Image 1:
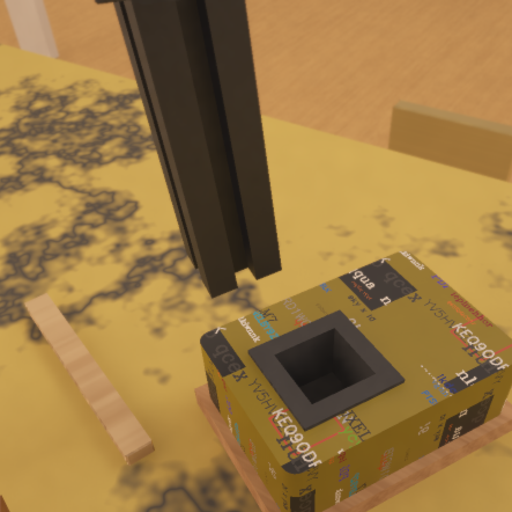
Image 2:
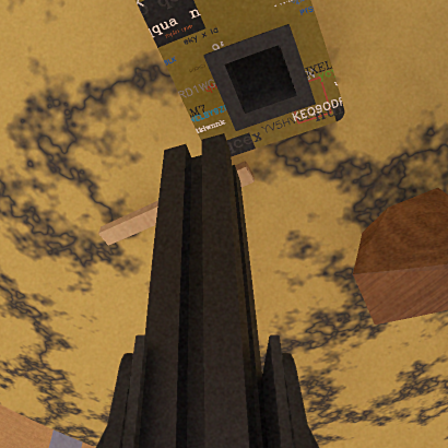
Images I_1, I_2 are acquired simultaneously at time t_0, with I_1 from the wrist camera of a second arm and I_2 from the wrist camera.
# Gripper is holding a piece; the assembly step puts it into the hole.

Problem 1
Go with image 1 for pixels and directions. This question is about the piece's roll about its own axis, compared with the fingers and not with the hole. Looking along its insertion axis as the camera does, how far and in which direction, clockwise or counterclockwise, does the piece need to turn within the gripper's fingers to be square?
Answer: It needs to turn 17° clockwise in the fingers.
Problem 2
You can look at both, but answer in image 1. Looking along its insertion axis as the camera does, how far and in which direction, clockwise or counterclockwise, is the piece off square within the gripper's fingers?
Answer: It's 17° counterclockwise off square in the fingers.
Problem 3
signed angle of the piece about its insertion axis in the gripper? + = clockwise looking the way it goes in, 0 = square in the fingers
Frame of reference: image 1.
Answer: -17°
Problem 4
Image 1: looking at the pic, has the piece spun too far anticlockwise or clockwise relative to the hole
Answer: clockwise
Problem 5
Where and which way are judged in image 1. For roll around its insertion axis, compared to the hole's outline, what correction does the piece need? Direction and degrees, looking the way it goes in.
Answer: Counterclockwise 5°
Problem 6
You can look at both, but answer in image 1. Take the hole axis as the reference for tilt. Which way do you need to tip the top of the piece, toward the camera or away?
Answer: away
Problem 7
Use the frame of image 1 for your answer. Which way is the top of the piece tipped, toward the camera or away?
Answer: toward
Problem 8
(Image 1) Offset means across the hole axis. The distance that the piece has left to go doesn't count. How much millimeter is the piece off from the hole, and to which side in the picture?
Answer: 24 mm to the left
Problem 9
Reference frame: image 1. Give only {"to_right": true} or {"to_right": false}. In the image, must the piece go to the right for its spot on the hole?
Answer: {"to_right": true}
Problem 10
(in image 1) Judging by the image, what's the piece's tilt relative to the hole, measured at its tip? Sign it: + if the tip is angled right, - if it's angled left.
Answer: 4°
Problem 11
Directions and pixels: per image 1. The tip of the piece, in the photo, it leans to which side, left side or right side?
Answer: right
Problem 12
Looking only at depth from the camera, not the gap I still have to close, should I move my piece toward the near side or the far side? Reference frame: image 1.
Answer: Toward the near side.
